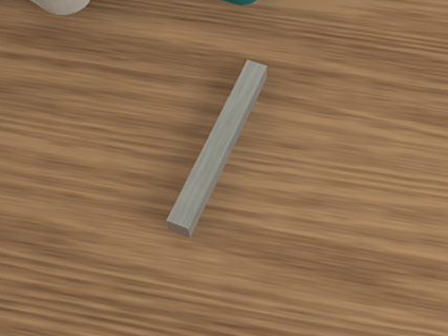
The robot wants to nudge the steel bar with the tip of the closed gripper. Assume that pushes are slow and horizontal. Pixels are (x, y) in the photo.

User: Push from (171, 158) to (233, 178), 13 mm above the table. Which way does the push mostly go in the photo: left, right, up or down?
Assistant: right

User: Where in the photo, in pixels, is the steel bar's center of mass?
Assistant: (220, 144)

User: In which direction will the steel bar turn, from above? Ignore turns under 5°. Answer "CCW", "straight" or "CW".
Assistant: CCW
